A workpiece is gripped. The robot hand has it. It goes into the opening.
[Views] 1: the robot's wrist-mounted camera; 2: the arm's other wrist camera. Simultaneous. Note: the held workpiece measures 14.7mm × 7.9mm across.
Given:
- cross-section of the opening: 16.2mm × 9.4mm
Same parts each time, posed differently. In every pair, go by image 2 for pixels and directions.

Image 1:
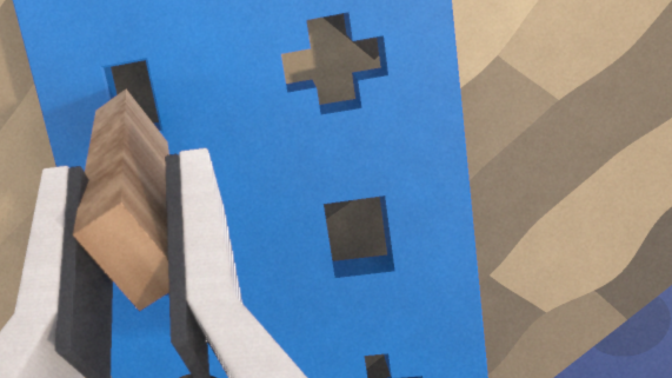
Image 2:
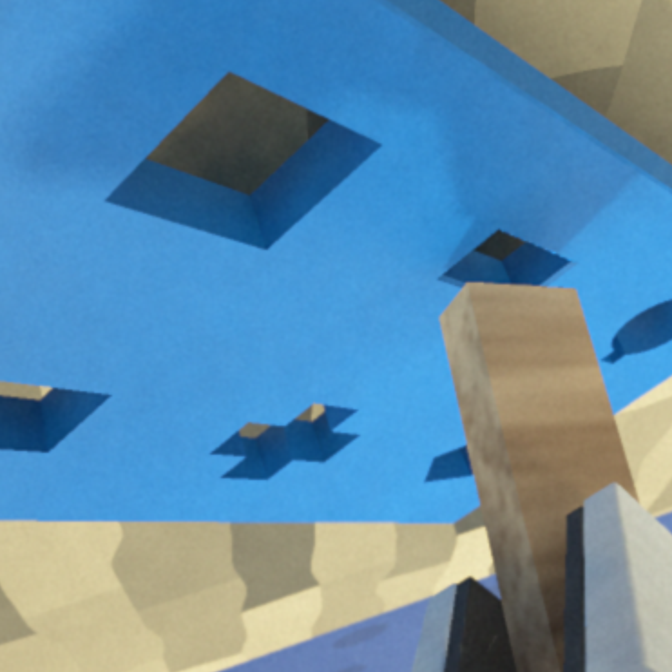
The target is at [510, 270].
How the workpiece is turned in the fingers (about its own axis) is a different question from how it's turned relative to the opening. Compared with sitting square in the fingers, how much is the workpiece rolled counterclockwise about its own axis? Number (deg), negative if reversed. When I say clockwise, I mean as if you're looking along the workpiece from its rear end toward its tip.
26
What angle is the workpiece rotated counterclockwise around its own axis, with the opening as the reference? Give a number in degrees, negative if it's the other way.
24

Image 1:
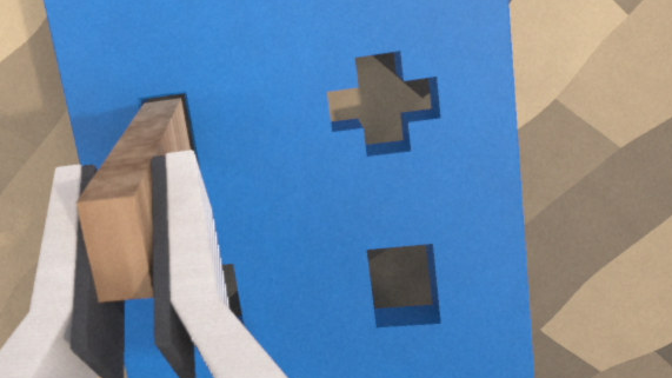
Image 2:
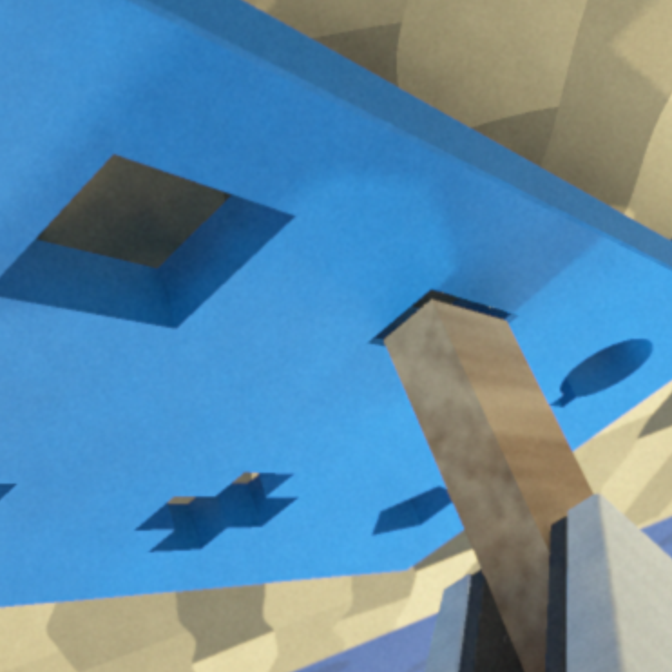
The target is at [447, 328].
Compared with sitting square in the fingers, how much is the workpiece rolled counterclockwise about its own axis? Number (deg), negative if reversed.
1
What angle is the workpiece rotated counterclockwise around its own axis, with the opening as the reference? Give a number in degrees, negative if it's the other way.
0

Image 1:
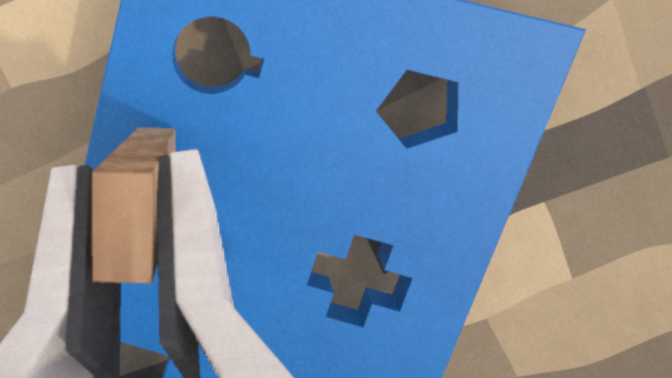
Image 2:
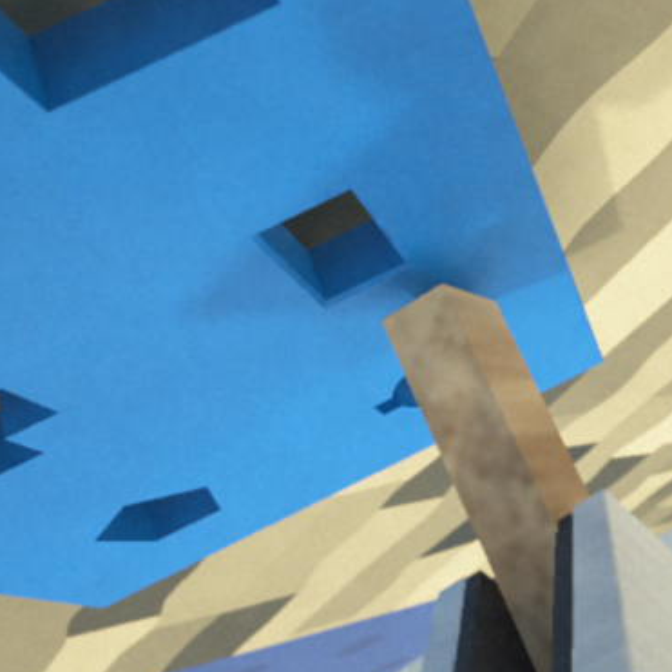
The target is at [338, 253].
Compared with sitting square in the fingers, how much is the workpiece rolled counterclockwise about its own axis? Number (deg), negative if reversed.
-9
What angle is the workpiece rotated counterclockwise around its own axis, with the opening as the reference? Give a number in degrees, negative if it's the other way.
14

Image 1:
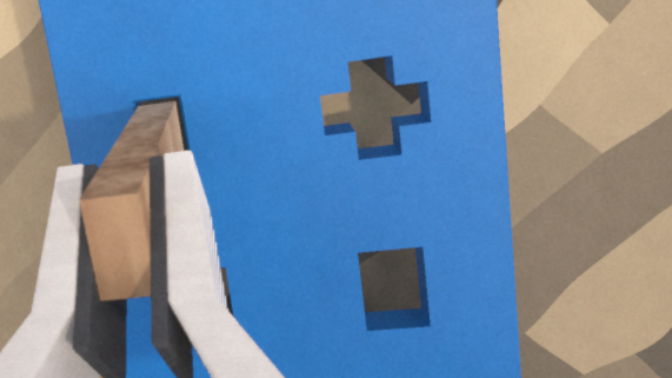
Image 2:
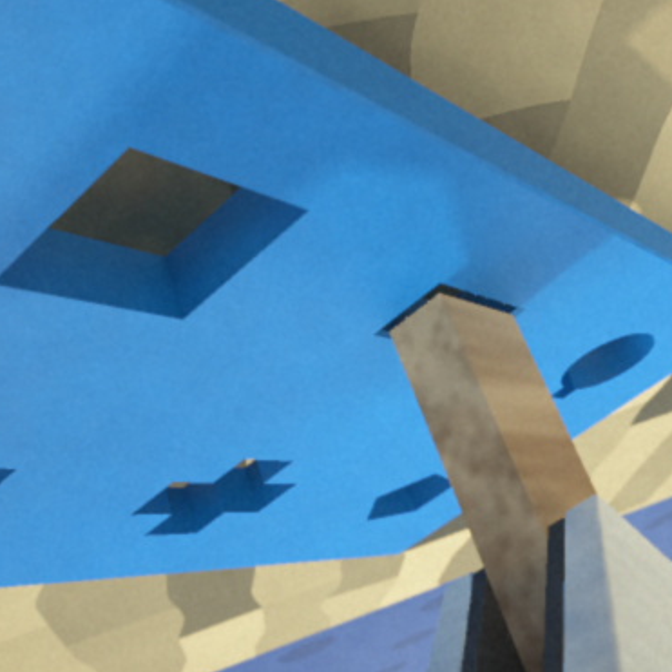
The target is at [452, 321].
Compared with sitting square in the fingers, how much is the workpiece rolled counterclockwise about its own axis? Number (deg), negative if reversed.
0
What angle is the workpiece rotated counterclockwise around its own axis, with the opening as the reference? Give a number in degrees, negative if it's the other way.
0

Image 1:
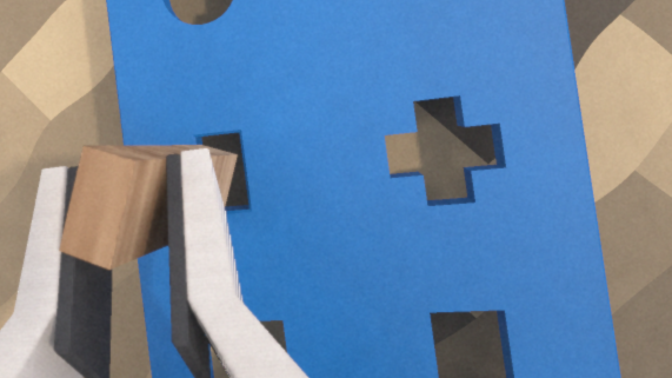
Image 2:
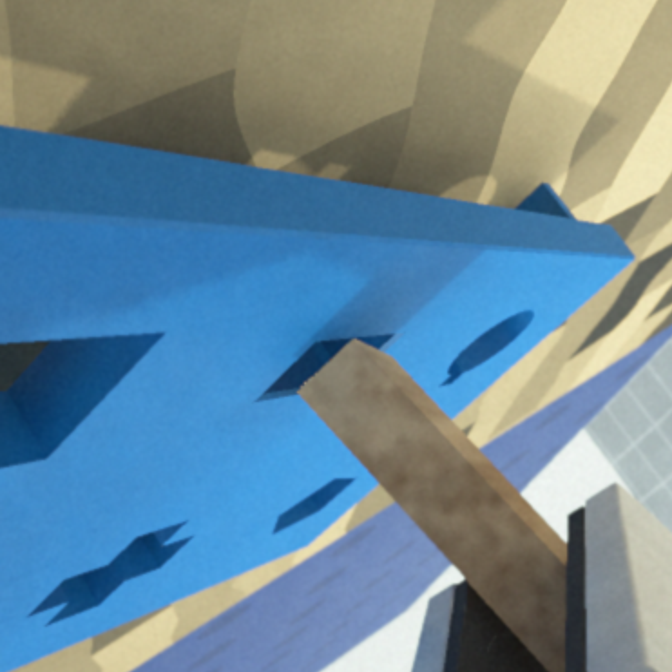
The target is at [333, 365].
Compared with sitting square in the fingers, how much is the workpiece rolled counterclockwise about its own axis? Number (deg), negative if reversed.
-22
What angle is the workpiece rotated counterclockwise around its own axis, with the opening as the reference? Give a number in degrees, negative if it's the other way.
-21

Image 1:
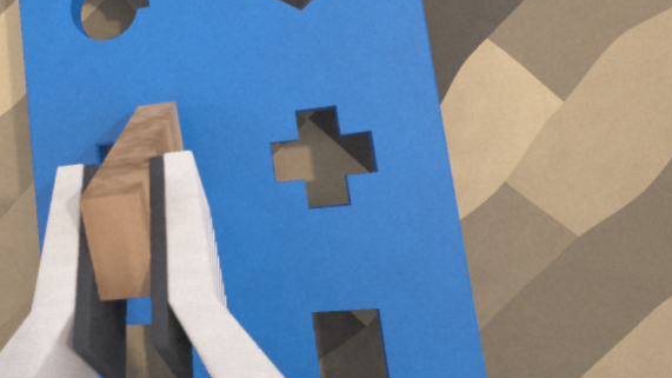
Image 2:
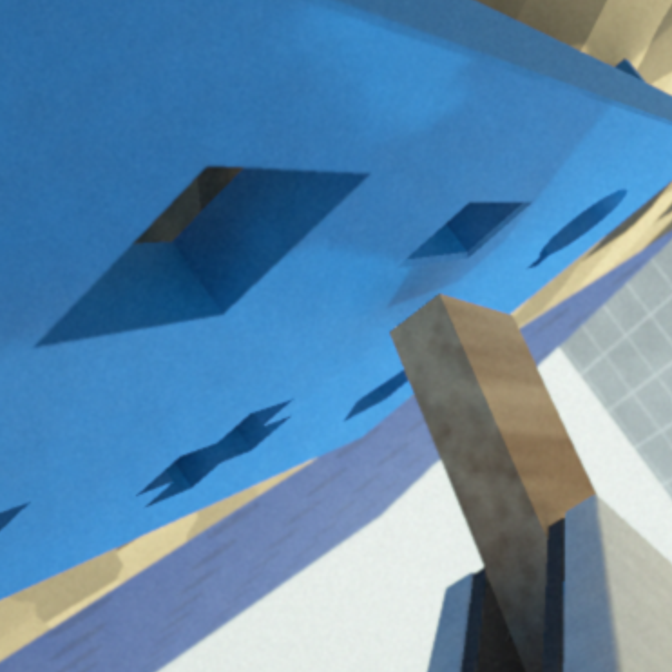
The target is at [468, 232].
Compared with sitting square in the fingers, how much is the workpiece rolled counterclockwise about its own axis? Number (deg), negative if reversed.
0
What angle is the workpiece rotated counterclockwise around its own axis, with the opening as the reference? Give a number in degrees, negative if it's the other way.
0
